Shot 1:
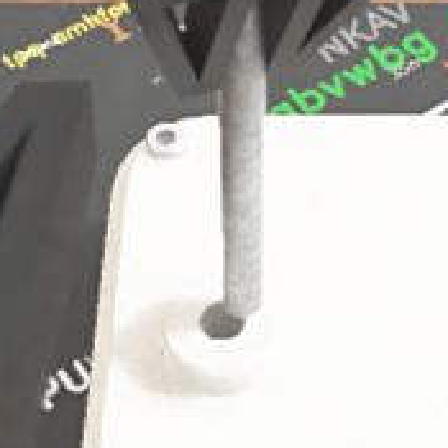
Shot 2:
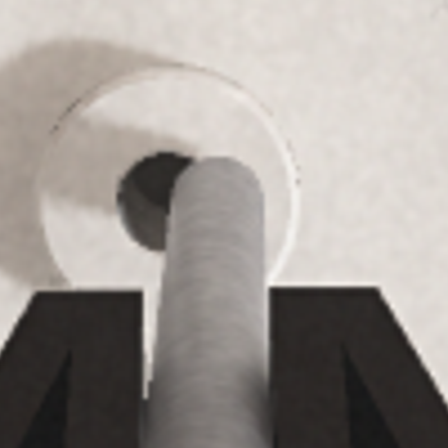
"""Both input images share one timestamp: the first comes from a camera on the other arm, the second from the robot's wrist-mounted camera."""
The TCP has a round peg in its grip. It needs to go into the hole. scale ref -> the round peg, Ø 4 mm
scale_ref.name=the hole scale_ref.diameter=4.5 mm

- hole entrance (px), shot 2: (166, 203)

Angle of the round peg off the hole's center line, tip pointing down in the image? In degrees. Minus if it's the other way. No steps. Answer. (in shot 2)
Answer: -4

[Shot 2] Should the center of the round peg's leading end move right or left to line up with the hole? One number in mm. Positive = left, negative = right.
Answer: +2.3

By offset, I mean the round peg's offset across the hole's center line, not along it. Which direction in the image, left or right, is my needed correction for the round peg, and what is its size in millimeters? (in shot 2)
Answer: Left, 2.3 mm
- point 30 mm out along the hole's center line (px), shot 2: (144, 296)
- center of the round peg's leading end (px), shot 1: (243, 299)

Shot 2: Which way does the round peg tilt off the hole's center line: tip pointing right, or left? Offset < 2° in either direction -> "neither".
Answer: neither
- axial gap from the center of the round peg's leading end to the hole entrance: 2.0 mm
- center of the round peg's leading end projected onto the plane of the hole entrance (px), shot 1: (243, 311)
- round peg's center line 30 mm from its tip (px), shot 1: (241, 114)
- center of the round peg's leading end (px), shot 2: (217, 201)
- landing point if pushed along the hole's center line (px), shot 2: (218, 197)
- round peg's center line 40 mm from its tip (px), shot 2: (208, 428)
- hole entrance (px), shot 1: (222, 320)
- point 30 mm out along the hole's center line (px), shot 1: (210, 121)
